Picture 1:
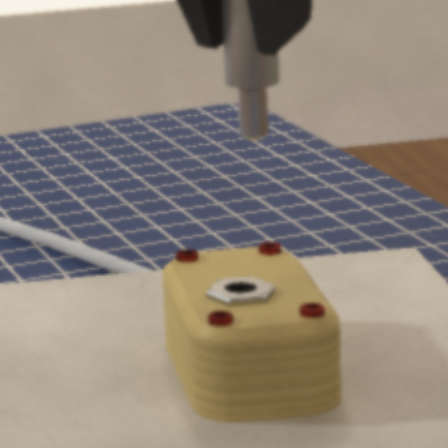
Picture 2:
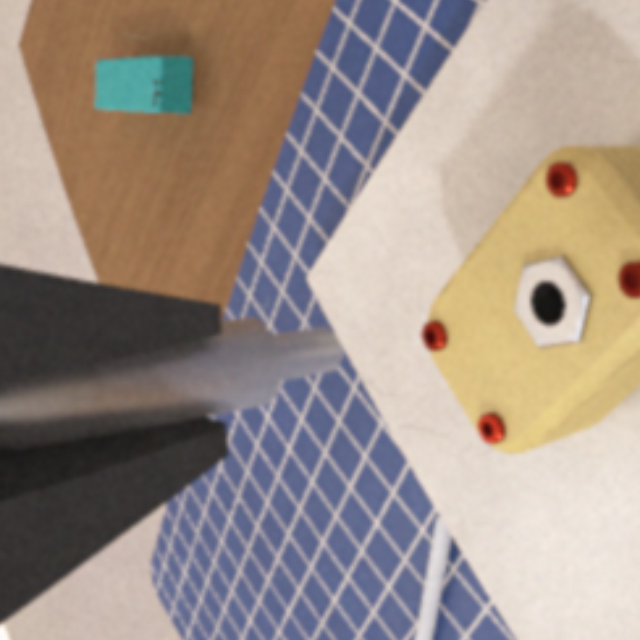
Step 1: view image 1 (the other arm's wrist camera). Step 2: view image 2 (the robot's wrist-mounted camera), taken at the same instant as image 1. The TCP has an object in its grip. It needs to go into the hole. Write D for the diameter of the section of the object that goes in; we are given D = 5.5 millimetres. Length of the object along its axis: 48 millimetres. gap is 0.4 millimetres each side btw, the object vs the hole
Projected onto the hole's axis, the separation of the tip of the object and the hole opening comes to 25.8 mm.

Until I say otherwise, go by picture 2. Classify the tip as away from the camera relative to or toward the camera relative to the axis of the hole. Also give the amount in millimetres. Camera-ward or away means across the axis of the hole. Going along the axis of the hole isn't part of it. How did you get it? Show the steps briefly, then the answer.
Picture 2: tip at (332, 348), hole at (548, 303)
Picture 1: tip at (254, 137), hole at (240, 287)
Let g be the gap along the axis, d the offset away from picture 2's camera, and s the offset downward in picture 2
s ≈ 0.4 mm
In picture 2 it looks 26.8 mm out along the axis: 0.66 g + 0.75 d = 26.8
In picture 1 it looks 28.5 mm out along the axis: 0.93 g + 0.34 d + 0.11 s = 28.5
Solving: g = 25.9 mm, d = 13.0 mm
So: 13.0 mm away
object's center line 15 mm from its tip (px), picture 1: (251, 61)
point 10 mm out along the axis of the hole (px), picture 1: (238, 237)
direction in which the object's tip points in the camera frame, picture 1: [0.07, 0.97, 0.24]
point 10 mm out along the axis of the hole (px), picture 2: (495, 314)
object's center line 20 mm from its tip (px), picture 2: (188, 372)
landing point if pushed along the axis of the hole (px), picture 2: (480, 320)
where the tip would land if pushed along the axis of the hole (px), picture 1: (258, 264)
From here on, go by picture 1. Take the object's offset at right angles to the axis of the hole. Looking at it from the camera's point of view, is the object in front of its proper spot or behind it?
behind
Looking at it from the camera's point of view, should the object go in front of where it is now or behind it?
front
